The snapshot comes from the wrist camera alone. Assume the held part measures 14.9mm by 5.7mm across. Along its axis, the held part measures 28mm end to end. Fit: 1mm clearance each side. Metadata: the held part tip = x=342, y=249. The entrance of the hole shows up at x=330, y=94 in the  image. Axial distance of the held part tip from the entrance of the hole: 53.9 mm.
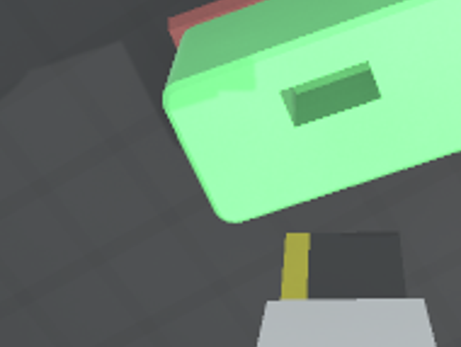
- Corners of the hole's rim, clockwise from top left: x=278, y=91, x=368, y=60, x=382, y=98, x=294, y=127

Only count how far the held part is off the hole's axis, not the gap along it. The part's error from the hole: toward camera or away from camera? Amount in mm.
Toward camera, 1 mm.

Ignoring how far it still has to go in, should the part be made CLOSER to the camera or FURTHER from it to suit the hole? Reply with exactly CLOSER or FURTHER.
FURTHER

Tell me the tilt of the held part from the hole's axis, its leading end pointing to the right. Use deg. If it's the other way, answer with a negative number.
+1
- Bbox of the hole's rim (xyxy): [278, 60, 382, 127]
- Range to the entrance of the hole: 18.6 cm

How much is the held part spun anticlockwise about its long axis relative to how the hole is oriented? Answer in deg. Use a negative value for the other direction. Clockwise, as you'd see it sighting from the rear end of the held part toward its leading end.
-19
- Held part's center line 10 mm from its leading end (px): x=343, y=290
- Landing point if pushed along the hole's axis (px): x=337, y=87
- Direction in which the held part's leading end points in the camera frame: [0.00, -0.45, 0.89]
